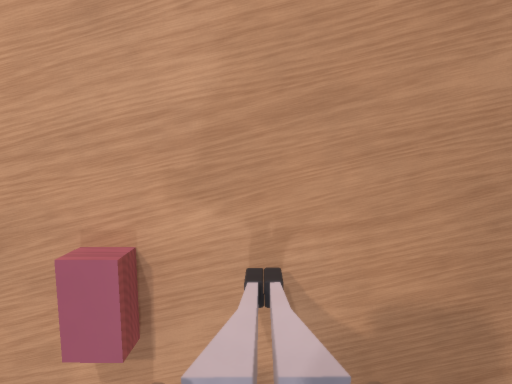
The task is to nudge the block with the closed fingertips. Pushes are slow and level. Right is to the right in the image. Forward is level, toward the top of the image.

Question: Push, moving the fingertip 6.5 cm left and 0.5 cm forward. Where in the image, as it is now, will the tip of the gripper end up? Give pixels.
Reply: (112, 267)

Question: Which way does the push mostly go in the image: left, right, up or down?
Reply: left

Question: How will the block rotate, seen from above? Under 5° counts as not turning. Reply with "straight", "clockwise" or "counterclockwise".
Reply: counterclockwise
